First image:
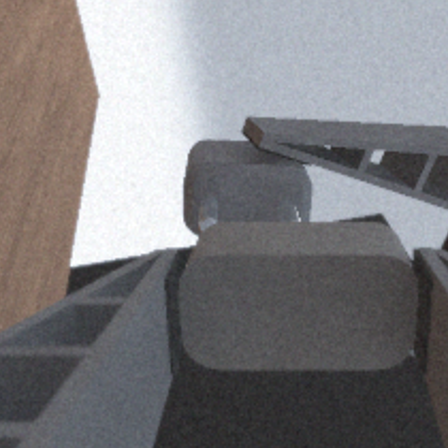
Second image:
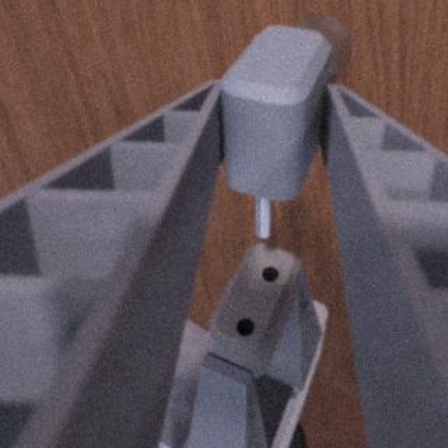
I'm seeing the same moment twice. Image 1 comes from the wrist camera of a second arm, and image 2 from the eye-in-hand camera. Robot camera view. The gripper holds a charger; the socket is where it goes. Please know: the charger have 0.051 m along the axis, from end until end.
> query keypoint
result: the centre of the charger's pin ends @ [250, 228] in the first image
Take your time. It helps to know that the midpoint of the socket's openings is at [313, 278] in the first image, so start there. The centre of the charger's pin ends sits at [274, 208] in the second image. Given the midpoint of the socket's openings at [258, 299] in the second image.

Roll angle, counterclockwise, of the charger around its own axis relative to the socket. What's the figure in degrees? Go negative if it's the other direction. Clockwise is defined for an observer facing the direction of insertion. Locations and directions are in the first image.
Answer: 4.1
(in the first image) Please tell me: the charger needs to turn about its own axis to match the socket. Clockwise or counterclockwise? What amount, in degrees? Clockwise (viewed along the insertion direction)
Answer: 4.1° clockwise
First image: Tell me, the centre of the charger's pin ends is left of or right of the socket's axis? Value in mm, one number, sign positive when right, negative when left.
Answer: -13.5
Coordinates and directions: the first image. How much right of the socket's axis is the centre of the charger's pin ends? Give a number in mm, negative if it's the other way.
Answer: -13.5
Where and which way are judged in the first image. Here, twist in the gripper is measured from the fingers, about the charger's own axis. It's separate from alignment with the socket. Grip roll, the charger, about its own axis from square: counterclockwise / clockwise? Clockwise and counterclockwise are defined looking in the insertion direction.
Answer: clockwise
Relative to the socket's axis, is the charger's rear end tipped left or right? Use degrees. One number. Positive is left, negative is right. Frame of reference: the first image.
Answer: 5.7
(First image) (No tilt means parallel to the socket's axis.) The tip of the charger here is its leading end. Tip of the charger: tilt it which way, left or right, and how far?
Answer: 5.7° to the left
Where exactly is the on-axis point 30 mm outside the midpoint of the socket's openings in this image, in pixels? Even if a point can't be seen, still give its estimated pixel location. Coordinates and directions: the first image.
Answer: [310, 232]
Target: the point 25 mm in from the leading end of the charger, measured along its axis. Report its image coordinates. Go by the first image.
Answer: [247, 198]
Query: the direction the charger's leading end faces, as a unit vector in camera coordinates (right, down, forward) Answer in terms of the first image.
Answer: [0.10, 0.40, -0.91]
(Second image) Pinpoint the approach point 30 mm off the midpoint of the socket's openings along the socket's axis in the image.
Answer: [257, 247]
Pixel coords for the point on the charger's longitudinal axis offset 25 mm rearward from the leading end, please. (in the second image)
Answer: [276, 143]
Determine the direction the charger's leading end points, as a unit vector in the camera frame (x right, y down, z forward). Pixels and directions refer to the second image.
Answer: [-0.03, 0.79, 0.61]
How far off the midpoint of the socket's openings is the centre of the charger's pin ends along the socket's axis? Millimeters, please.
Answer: 30.3 mm
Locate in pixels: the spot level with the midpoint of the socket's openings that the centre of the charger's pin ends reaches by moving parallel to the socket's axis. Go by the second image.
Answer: [272, 263]
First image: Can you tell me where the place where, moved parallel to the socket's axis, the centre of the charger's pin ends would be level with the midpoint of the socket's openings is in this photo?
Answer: [240, 274]
